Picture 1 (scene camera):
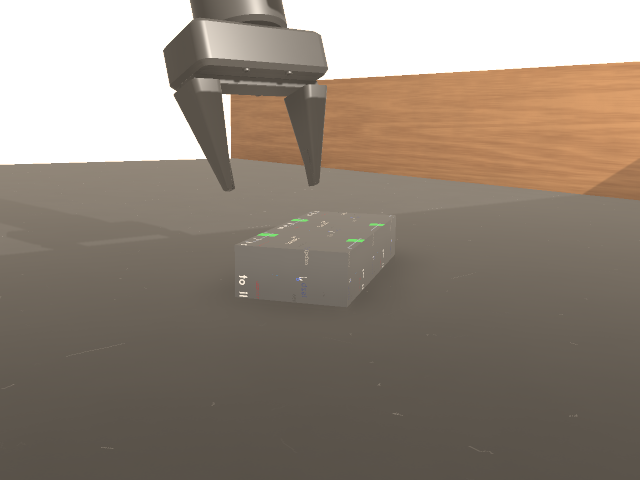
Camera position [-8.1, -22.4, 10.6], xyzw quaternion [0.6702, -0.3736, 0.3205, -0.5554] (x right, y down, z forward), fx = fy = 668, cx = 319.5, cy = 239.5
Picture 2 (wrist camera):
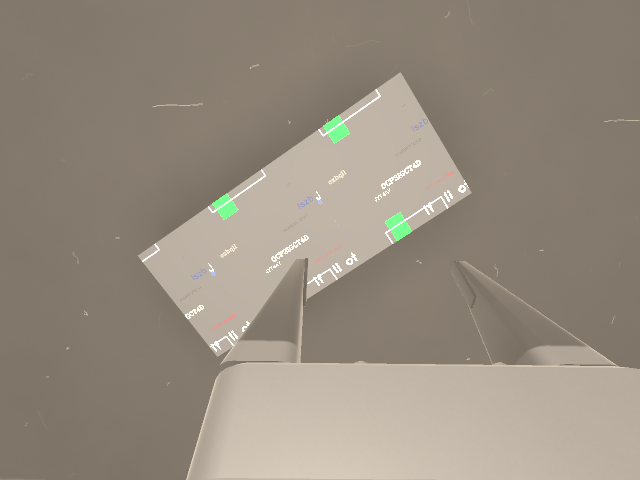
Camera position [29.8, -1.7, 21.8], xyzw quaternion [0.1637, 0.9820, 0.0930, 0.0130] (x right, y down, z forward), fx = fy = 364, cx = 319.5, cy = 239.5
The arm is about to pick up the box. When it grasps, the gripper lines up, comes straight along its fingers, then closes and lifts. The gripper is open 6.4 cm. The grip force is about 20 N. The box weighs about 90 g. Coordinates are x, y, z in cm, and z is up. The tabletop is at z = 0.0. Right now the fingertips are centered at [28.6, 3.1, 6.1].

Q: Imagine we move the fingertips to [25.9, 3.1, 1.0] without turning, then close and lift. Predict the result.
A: A finger hits the box on the way in.
